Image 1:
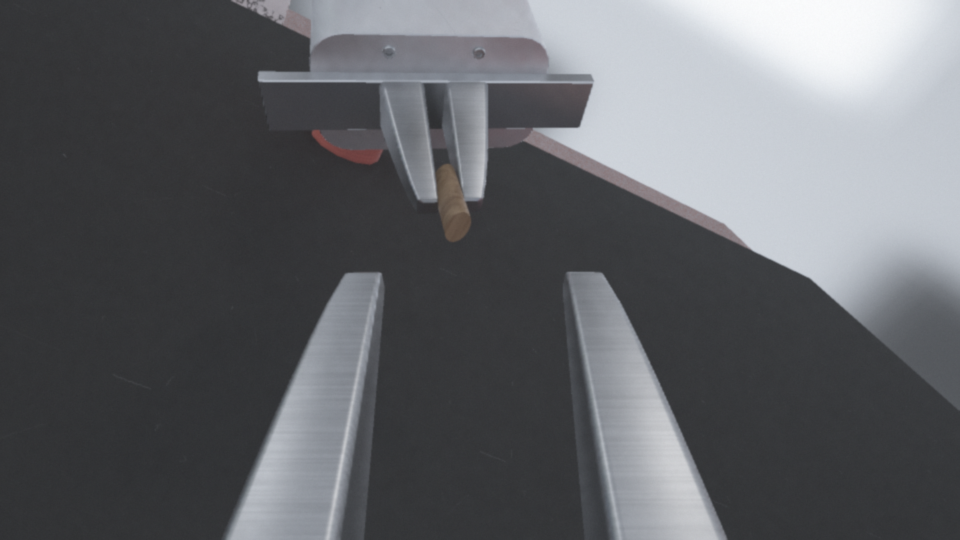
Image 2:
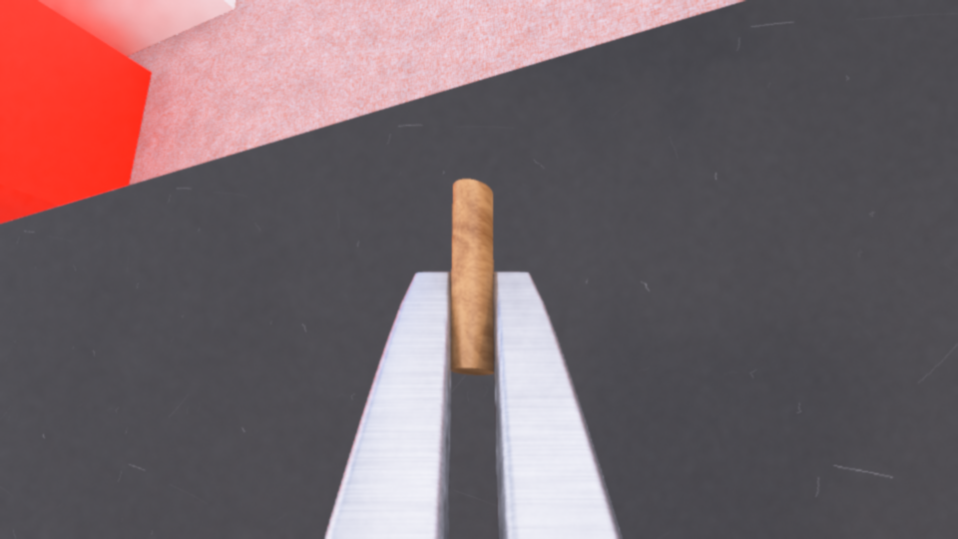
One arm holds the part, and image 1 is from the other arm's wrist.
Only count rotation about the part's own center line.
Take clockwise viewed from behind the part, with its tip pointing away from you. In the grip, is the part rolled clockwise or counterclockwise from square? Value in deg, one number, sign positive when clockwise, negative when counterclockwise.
-25.5

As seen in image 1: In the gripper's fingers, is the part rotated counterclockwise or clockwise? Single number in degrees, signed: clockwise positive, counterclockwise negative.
25.5
